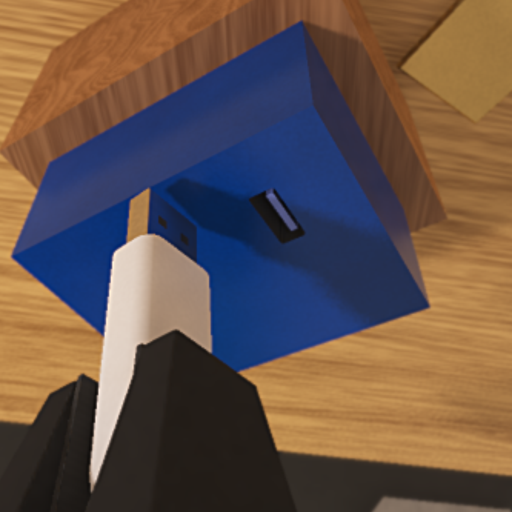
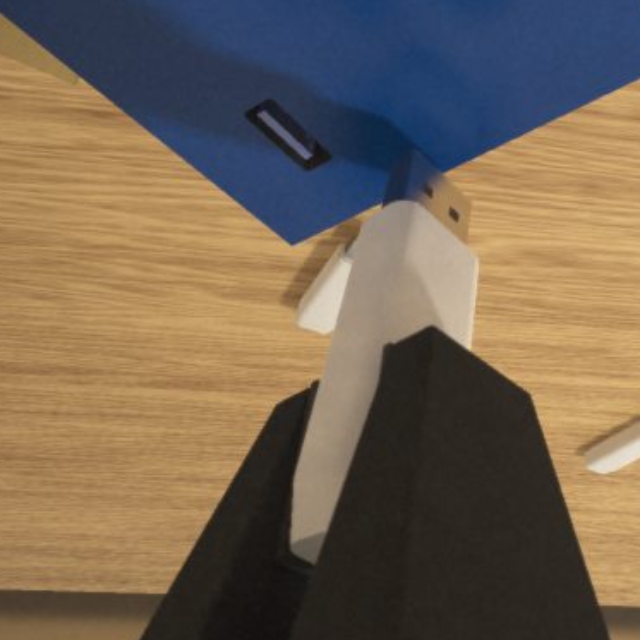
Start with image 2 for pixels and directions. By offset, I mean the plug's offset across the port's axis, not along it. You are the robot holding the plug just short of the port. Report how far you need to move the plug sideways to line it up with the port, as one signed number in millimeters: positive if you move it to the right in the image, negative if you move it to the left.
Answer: -20 mm

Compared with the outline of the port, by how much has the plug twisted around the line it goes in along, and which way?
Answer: Anticlockwise, 7°.

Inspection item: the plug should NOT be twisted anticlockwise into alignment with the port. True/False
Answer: True

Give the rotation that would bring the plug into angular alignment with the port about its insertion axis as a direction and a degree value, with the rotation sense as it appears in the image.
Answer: clockwise 7 deg

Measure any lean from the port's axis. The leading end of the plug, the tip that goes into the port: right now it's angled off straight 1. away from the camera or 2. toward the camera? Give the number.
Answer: 1

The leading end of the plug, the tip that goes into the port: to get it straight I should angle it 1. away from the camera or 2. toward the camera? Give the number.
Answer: 2

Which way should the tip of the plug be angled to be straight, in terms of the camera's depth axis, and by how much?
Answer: Toward the camera, 2°

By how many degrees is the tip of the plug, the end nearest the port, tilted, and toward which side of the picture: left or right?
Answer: 5° to the right
